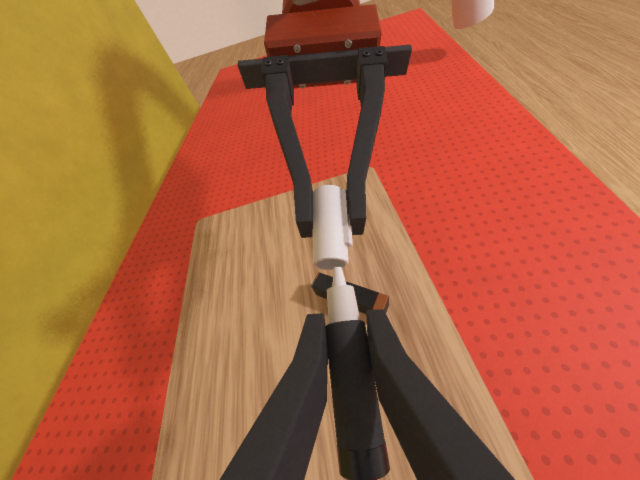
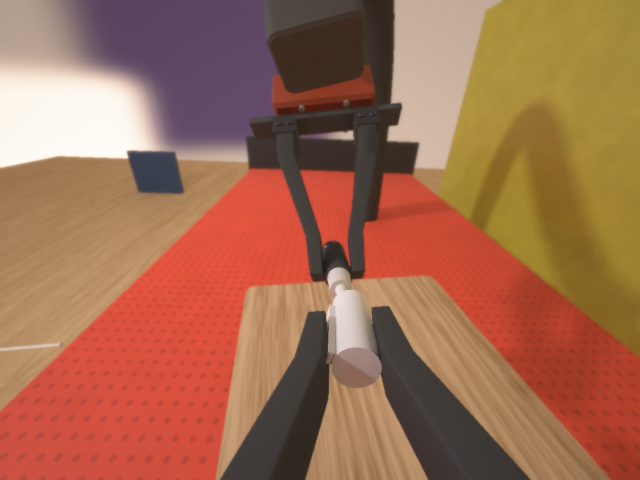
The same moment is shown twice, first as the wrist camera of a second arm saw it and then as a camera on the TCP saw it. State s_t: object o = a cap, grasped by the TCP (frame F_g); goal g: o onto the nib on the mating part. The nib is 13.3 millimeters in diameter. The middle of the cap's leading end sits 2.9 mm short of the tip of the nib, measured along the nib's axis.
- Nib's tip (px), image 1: (337, 268)
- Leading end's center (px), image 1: (330, 264)
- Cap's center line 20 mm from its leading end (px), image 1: (329, 227)
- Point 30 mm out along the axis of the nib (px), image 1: (329, 213)
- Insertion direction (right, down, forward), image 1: [0.10, 0.89, -0.44]
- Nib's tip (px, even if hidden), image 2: (343, 299)
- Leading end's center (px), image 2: (350, 305)
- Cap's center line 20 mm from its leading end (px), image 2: (352, 330)
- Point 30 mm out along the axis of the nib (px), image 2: (352, 338)
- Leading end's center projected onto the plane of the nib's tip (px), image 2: (349, 302)
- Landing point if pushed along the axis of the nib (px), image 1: (331, 270)
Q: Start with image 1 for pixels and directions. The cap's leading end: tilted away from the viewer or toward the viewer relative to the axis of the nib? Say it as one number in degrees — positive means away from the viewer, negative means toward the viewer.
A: 0
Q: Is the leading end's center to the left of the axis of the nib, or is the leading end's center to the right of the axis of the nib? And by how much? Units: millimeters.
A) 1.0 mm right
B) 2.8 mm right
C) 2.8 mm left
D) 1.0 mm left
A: C
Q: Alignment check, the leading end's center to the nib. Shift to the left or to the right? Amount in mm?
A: 2.8 mm right
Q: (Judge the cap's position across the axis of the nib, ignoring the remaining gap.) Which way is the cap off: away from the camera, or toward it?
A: away
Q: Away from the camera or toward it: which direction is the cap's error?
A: Away from the camera.
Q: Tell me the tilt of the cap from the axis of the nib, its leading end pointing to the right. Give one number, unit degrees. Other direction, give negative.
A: -5
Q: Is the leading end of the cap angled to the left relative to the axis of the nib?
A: Yes
